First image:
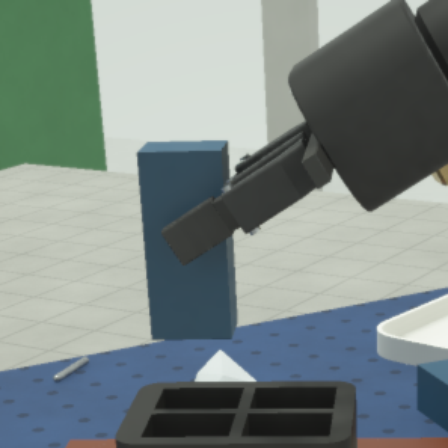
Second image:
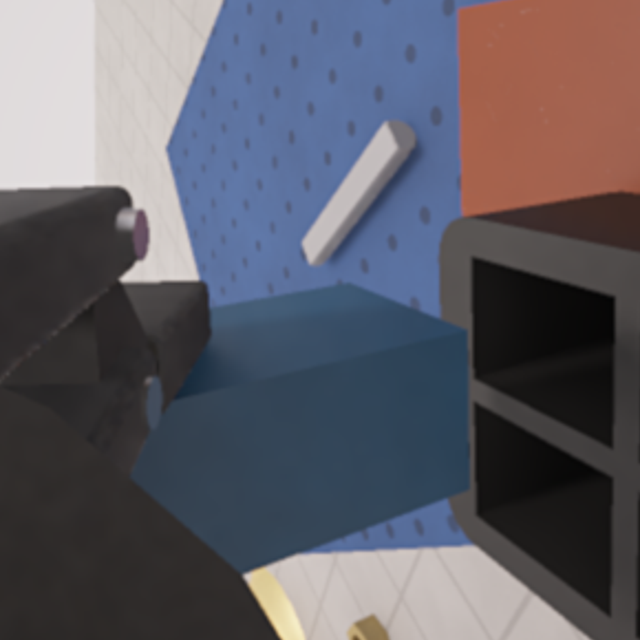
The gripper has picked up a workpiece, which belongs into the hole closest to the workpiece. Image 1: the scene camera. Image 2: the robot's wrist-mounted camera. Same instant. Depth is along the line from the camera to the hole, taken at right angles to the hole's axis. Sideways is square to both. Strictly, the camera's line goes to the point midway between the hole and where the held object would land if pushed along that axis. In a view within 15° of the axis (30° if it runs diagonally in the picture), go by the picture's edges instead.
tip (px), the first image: (195,331)
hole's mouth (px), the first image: (199,398)
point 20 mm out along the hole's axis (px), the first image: (196,351)
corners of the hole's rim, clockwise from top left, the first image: (163,388), (244,387), (237,409), (153,409)
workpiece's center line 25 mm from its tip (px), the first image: (191,270)
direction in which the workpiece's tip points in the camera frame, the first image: [0.03, 0.91, 0.42]
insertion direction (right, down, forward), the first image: [0.03, 0.90, 0.44]
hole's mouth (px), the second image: (534,342)
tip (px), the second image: (404,374)
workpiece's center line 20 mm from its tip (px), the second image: (291,404)
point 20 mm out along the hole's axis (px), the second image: (445,369)
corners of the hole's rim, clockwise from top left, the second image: (470,255), (615,296), (613,450), (473,378)
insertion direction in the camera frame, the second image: [0.87, -0.12, 0.47]
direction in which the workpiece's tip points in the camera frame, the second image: [0.87, -0.10, 0.48]
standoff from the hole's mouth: 28.3 mm
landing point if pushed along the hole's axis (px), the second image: (534,336)
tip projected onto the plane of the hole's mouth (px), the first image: (200,397)
